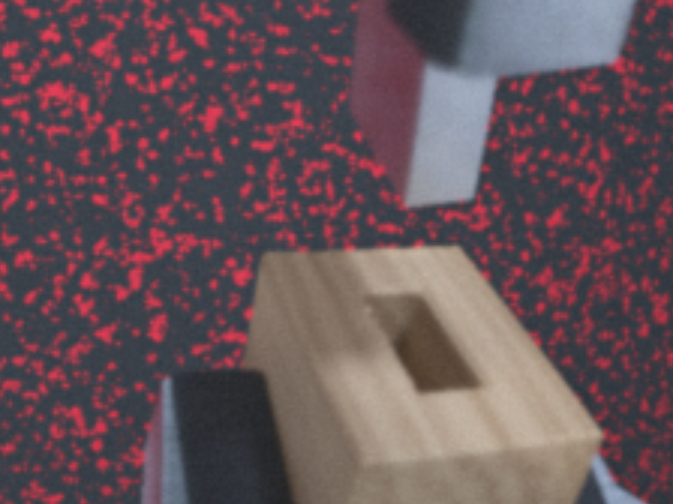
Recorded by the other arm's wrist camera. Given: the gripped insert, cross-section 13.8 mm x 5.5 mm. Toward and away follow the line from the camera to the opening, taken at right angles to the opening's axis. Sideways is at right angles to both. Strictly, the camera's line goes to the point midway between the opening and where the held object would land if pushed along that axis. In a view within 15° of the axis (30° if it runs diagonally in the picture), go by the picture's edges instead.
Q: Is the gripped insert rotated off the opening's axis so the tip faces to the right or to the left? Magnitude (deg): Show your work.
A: Tip at [407, 151]
10 mm back along its center line: [423, 36]
If it were straight, that would be at [428, 28]
The difference has a component of 3.0 px to the left
At about 13.1 px/mm, that's 3.0 / 13.1 = 0.2 mm
Its rear end leans asin(0.2 / 10) = 1° that way, so its tip points to the right
Answer: right, 1°
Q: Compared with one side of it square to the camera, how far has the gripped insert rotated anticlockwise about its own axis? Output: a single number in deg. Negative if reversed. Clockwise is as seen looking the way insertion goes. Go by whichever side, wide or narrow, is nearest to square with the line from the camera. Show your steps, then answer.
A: Across its tip, its midline runs from [375, 154] to [439, 147]
Square to the camera, that would run from [373, 146] to [441, 156]
So it's rolled about 25° anticlockwise
Answer: 25
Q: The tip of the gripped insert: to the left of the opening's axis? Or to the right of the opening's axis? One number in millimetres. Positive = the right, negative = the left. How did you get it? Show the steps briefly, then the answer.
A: Tip at [407, 151], opening at [421, 334]
Gap along the axis ≈ 13.2 mm
Pushed straight in, it lands at [378, 294]
Its miss has a component of 51.8 px to the left
Scale that way ≈ 11.89 px/mm
Offset = 51.8 / 11.89 = 4.4 mm
Answer: -4.4
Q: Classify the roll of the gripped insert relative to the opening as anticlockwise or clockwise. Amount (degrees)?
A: clockwise, 1°
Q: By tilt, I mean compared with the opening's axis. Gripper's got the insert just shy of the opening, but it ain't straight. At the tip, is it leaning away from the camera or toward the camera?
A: Away
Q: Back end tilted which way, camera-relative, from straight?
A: Toward the camera.
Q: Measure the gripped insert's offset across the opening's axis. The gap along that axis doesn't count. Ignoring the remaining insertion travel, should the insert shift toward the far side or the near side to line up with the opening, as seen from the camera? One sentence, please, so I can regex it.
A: It should shift toward the near side.
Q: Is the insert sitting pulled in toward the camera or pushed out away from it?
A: Pushed out away from the camera, 4.6 mm.
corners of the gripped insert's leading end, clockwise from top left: [349, 109], [409, 103], [472, 198], [405, 206]
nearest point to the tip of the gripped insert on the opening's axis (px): [457, 185]
